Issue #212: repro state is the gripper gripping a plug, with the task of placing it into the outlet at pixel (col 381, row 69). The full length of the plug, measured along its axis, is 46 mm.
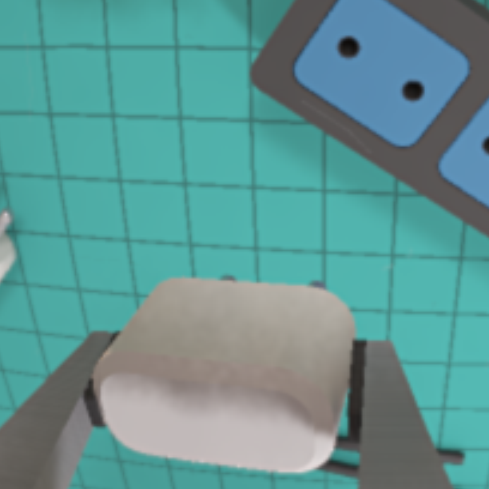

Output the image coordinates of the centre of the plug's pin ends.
[272, 285]
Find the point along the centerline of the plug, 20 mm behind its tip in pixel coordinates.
[246, 337]
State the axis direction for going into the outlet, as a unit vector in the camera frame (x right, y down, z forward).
[0.00, -0.42, 0.91]
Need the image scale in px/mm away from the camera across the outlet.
4.0
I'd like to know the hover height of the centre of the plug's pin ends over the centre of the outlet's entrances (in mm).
45.0 mm
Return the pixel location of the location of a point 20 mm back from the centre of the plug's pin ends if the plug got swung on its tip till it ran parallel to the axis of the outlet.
[257, 345]
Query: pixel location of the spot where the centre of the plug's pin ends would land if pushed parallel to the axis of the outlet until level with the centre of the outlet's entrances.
[298, 190]
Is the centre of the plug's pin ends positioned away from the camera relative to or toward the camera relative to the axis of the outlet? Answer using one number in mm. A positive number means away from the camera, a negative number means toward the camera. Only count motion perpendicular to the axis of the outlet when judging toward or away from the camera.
36.5
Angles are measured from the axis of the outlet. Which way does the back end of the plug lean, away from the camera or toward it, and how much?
Toward the camera, 4 degrees.
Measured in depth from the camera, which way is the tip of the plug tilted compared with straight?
Away from the camera
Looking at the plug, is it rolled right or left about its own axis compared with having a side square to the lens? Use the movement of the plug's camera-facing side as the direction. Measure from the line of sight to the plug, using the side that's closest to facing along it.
left
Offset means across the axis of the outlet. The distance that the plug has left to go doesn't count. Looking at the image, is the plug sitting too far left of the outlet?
Yes
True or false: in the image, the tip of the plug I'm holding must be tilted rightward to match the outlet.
False
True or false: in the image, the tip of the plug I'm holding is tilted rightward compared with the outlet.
True
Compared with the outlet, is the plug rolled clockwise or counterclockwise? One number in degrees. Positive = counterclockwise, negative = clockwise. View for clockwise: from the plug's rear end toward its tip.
35
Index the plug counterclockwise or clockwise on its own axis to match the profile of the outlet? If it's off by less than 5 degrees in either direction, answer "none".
clockwise
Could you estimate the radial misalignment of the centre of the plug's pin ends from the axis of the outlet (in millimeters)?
39.2 mm
